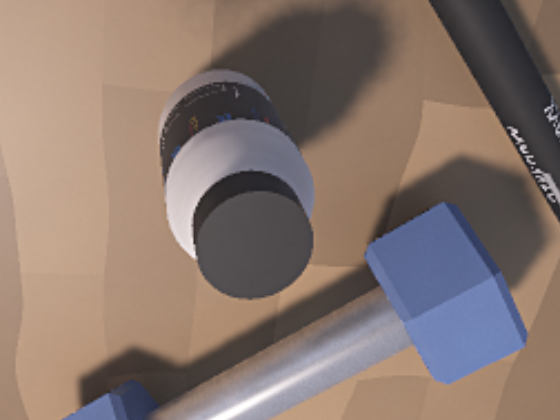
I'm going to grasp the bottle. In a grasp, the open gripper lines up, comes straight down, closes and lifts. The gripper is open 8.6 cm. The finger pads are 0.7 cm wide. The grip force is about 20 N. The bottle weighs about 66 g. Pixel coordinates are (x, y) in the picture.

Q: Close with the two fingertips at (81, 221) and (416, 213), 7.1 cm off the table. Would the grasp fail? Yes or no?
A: No
